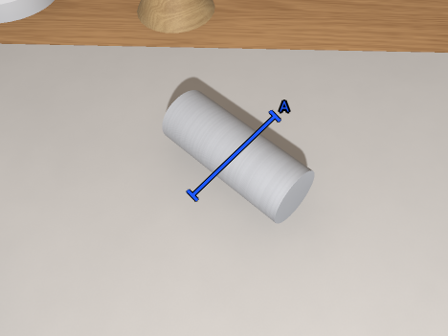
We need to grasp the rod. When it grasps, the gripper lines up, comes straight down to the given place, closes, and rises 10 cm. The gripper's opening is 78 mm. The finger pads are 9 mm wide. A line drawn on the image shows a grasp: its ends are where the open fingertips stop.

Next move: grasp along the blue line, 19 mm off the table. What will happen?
It's held firmly, and lifts cleanly.
